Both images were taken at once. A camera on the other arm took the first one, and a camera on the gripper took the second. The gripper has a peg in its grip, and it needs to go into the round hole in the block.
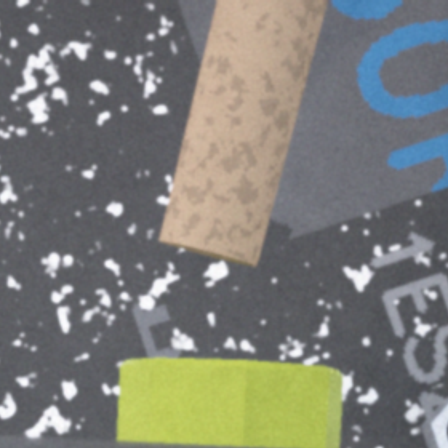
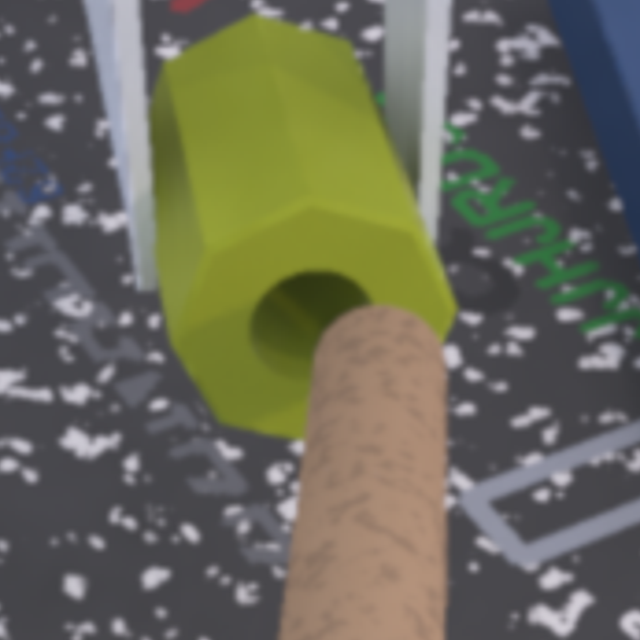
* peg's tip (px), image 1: (208, 253)
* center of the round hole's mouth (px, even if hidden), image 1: (235, 365)
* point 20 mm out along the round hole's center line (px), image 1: (243, 217)
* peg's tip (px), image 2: (379, 367)
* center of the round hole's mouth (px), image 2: (312, 326)
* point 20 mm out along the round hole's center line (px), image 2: (342, 435)
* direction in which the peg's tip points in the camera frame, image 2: [0.06, -0.61, 0.79]
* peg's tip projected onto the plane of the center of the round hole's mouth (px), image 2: (356, 292)
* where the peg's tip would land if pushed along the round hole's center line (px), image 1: (202, 362)
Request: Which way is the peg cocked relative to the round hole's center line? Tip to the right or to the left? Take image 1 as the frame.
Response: left
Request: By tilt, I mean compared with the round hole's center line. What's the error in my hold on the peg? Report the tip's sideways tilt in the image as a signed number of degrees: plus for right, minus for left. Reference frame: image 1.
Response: -12°
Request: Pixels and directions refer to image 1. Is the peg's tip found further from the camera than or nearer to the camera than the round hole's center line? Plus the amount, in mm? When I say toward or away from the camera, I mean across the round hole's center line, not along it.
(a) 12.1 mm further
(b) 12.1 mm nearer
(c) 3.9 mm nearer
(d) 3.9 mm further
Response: c
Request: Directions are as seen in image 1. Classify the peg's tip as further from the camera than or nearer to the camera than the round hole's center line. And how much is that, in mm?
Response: nearer, 3.9 mm
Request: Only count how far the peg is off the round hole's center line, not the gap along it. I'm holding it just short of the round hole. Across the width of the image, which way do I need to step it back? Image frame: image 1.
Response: To the right.
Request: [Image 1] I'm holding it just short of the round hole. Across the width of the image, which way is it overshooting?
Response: To the left.
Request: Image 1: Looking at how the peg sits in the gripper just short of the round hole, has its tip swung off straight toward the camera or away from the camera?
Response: Its tip has swung 8° away from the camera.
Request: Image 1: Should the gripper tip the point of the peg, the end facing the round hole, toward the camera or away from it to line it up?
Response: Toward the camera
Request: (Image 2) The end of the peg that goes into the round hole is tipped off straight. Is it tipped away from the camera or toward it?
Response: away
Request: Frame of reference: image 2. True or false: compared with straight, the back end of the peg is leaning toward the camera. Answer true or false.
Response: true
